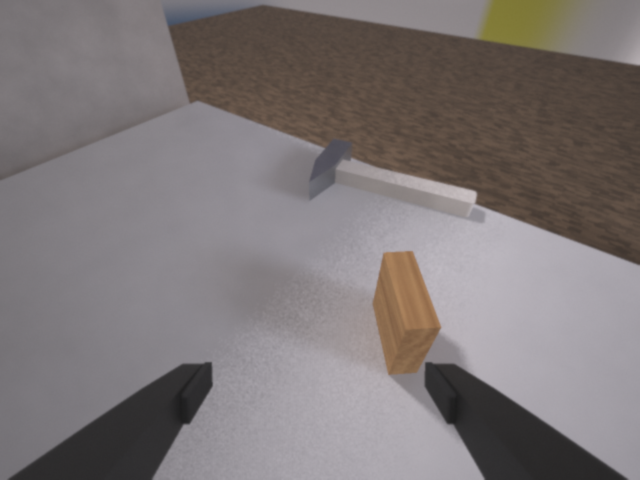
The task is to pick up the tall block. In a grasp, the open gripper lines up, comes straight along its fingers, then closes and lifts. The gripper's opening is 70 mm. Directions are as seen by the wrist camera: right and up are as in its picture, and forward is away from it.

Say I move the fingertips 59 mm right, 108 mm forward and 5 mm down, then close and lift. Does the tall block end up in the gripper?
Yes

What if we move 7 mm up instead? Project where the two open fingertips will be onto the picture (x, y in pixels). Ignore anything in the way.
[212, 353] and [424, 353]

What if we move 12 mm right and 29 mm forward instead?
[263, 344] and [428, 344]
